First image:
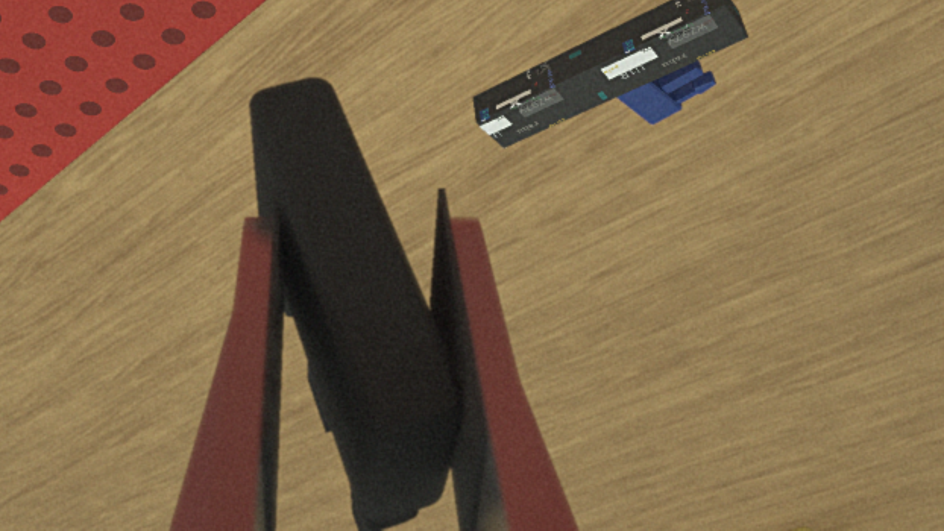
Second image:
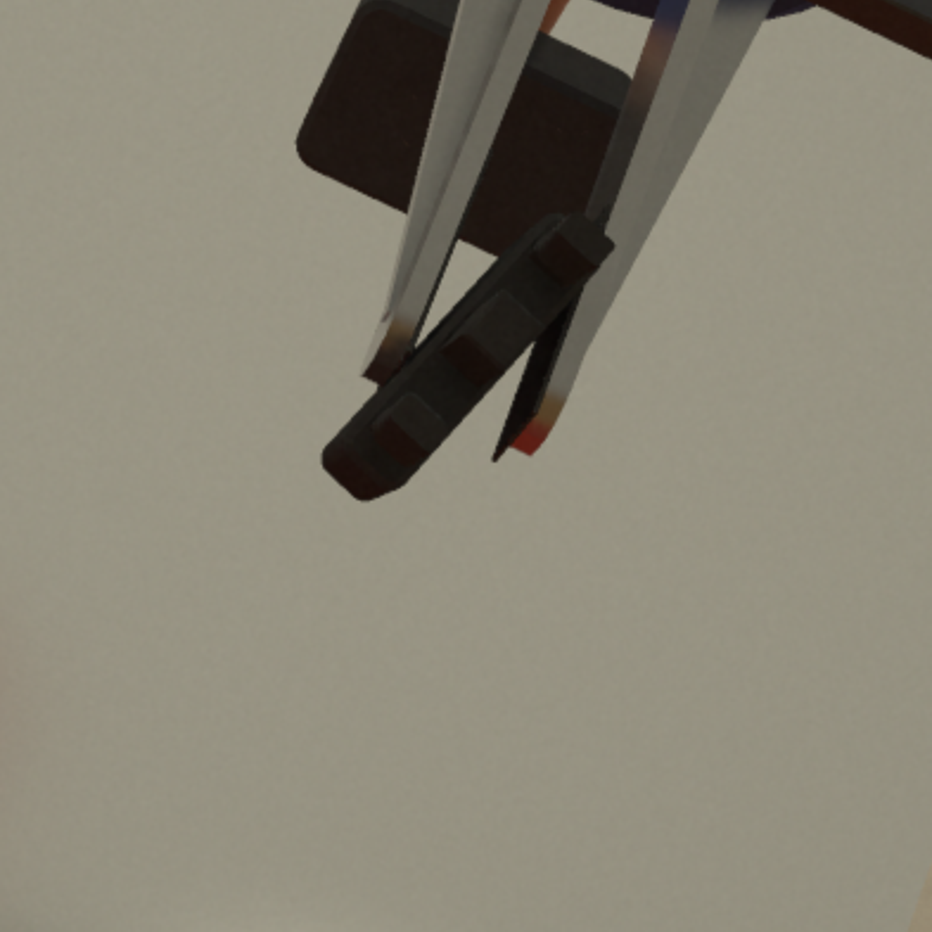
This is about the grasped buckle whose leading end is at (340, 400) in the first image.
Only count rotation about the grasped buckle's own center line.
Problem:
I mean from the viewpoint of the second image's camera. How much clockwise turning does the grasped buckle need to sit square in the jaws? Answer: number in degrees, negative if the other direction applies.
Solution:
-18
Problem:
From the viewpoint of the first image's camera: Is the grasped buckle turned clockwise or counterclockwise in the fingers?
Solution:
counterclockwise
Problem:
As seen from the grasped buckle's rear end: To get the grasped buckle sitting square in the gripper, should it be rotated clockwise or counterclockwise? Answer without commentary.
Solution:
clockwise
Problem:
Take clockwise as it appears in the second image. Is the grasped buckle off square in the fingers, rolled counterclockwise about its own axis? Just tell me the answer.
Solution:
no
